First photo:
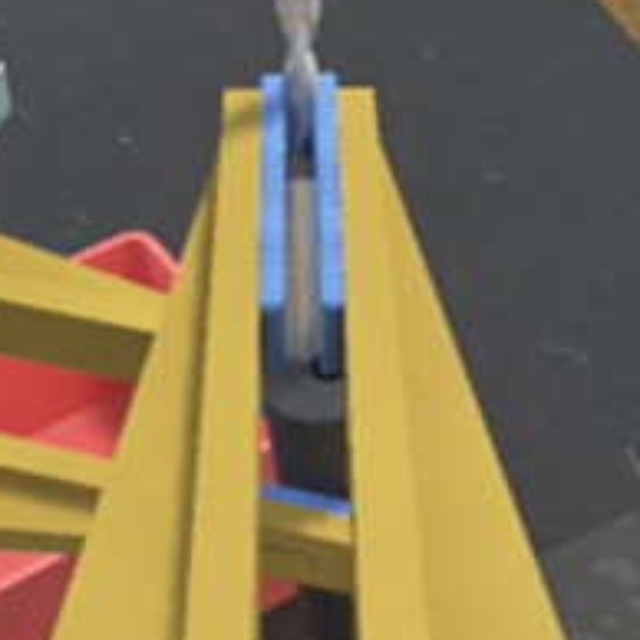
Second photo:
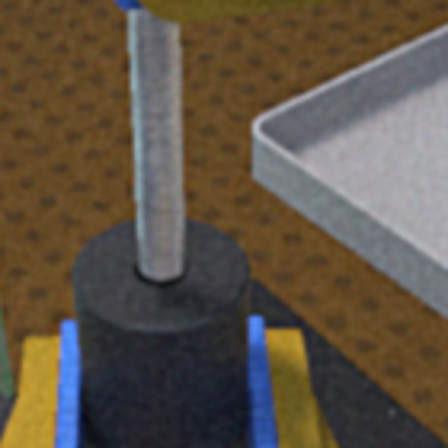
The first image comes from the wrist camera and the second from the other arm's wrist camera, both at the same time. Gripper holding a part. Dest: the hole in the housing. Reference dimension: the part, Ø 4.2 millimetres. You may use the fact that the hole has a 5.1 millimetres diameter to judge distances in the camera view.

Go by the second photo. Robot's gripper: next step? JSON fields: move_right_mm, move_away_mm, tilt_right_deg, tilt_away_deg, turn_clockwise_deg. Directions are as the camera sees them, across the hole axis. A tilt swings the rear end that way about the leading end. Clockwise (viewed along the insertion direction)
{"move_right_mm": -0.1, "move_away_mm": 3.0, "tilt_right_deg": 0, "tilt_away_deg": -6, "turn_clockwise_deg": 0}
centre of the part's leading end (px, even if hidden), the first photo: (302, 349)
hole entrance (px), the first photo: (329, 365)
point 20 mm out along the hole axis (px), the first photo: (310, 236)
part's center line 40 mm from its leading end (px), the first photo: (298, 71)
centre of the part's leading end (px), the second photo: (162, 270)
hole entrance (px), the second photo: (160, 268)
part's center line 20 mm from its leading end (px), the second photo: (155, 74)
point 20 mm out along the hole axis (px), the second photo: (155, 90)
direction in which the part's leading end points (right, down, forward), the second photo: [0.03, 0.80, 0.60]
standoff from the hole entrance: 2 mm
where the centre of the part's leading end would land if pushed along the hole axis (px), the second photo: (162, 289)
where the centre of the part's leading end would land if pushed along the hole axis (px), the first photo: (304, 363)
